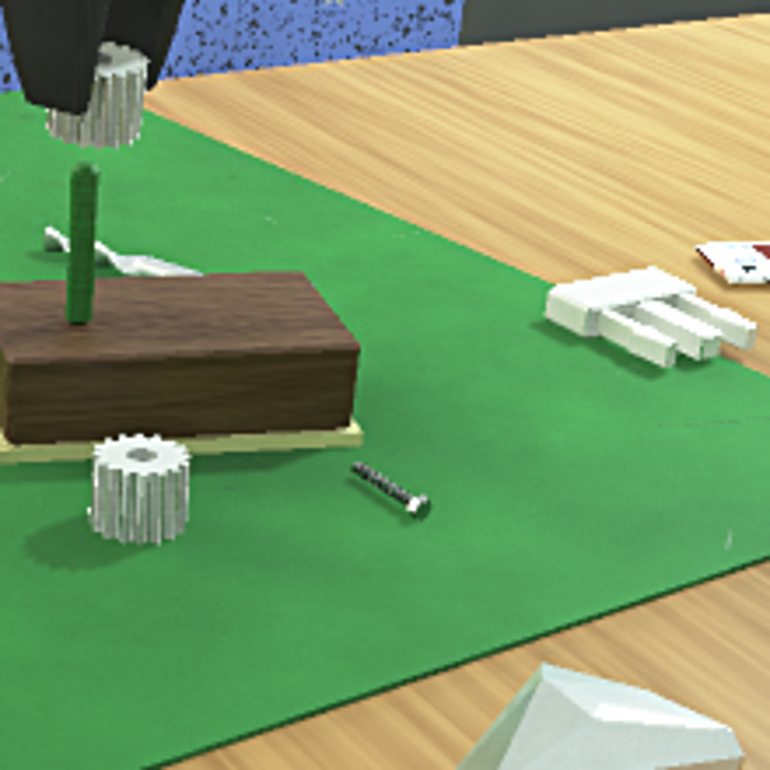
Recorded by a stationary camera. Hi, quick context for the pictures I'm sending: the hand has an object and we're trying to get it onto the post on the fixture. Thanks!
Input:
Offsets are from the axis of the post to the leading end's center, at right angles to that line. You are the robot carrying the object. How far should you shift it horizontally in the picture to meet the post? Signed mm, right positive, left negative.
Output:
-1.3 mm
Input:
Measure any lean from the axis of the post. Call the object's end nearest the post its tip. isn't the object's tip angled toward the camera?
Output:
no
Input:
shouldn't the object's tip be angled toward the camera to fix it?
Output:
yes
